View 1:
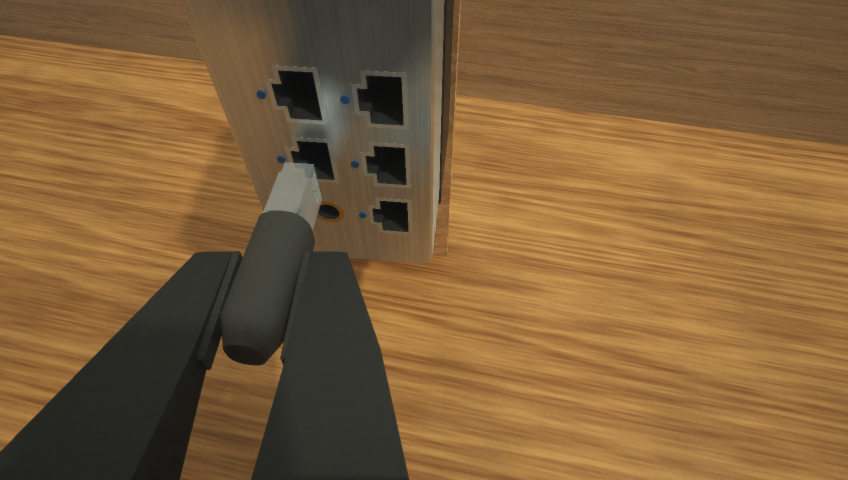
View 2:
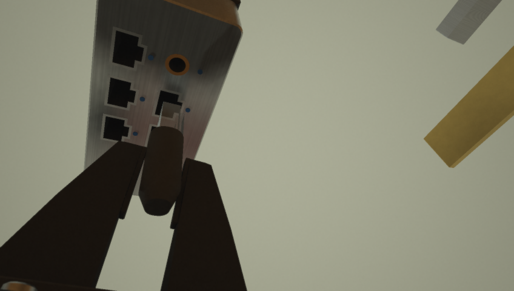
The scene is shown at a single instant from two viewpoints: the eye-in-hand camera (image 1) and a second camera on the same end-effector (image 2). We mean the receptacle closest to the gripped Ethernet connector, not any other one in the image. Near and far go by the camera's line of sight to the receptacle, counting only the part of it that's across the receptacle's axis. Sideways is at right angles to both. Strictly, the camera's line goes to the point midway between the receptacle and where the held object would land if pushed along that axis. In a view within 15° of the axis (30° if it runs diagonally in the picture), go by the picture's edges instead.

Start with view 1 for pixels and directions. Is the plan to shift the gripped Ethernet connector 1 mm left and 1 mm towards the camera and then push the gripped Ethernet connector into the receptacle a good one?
Not yet. That move goes the wrong way. Shift the gripped Ethernet connector 1 mm right and 1 mm towards the camera. Then guide it straight in.
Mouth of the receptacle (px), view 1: (316, 161)
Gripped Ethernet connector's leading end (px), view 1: (304, 180)
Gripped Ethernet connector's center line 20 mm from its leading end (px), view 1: (281, 248)
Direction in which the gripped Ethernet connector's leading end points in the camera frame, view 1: [0.10, -0.79, 0.61]
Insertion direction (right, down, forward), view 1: [0.10, -0.79, 0.61]
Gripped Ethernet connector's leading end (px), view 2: (169, 114)
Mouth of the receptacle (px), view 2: (166, 104)
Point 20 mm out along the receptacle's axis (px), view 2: (162, 136)
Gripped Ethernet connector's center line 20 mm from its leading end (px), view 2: (164, 149)
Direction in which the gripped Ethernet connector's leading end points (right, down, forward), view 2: [-0.13, -0.68, 0.73]
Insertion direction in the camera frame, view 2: [-0.13, -0.68, 0.73]
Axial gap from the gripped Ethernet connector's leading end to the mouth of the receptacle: 6 mm
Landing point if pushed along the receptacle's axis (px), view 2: (170, 105)
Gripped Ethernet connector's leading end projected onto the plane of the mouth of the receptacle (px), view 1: (311, 161)
